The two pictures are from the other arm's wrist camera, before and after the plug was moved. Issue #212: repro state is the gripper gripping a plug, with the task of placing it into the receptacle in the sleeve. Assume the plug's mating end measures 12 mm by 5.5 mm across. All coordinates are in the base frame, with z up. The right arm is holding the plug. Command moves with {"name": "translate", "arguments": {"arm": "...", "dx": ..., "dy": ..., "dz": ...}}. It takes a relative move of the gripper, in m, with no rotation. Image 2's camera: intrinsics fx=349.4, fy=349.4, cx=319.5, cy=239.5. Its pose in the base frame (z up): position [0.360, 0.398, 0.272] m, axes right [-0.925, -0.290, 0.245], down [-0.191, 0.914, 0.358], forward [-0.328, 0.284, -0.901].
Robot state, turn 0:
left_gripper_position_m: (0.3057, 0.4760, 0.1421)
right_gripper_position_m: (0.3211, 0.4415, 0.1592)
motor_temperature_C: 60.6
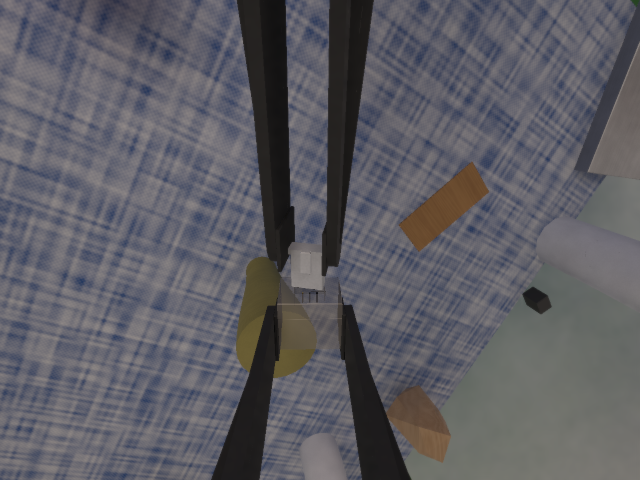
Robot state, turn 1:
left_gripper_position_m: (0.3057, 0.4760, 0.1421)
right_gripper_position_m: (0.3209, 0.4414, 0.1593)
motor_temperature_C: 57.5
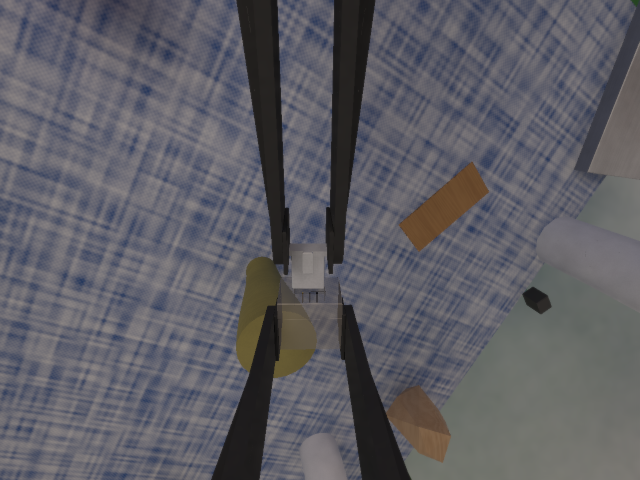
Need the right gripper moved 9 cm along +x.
{"name": "translate", "arguments": {"arm": "right", "dx": 0.0900, "dy": 0.0000, "dz": 0.0000}}

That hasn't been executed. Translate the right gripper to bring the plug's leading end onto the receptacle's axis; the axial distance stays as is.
{"name": "translate", "arguments": {"arm": "right", "dx": -0.0023, "dy": -0.0017, "dz": -0.0097}}

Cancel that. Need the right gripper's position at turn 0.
(0.3211, 0.4415, 0.1592)
